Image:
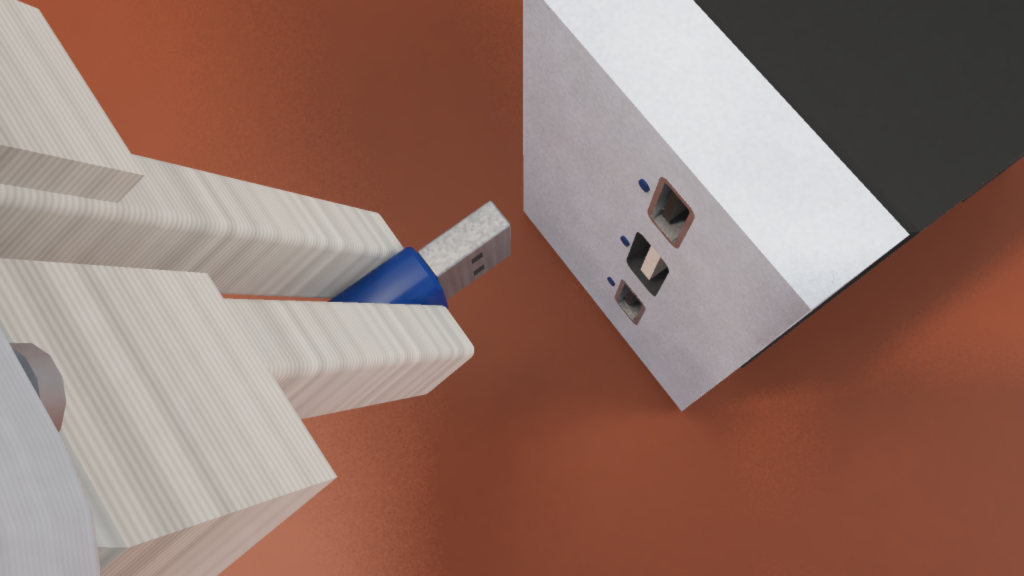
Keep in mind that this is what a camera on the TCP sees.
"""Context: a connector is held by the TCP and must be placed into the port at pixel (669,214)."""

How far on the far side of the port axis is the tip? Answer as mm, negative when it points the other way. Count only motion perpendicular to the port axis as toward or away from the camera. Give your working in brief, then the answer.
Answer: Tip at (501, 227), port at (669, 214)
Gap along the axis ≈ 19.5 mm
Pushed straight in, it lands at (613, 150)
Its miss has a component of 9.6 px away from the camera
Scale that way ≈ 2.53 px/mm
Offset = 9.6 / 2.53 = 3.8 mm
Final answer: +3.8
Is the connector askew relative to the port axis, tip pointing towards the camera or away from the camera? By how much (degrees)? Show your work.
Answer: If it were straight, the connector would be seen about 79° from end-on
It's seen about 79° from end-on
Its tail end leans 79 - 79 = 0°
Final answer: 0°
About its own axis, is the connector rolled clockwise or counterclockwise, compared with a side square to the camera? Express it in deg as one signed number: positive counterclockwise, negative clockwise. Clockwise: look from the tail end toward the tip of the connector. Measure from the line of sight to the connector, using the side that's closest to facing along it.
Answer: +17
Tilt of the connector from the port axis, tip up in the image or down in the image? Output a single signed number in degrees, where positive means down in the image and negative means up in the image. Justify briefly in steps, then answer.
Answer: Tip at (501, 227)
10 mm back along its center line: (442, 269)
If it were straight, that would be at (442, 269)
The difference has a component of 0.9 px down in the image
At about 7.4 px/mm, that's 0.9 / 7.4 = 0.1 mm
Its tail end leans asin(0.1 / 10) = 1° that way, so its tip points up in the image
Final answer: -1
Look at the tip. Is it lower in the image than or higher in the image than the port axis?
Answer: higher
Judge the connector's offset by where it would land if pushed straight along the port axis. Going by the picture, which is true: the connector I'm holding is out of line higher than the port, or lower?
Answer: higher
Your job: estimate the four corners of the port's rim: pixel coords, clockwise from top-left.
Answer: (665, 181), (690, 211), (674, 243), (651, 216)
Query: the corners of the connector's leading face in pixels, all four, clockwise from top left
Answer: (490, 199), (511, 224), (512, 254), (493, 230)
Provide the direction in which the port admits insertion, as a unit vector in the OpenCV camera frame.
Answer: [0.81, -0.57, 0.16]
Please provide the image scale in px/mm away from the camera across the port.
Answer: 2.6
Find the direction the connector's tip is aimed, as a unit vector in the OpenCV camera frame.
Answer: [0.80, -0.58, 0.16]
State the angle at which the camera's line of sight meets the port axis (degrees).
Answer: 70°
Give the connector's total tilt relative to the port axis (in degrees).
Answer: 1°
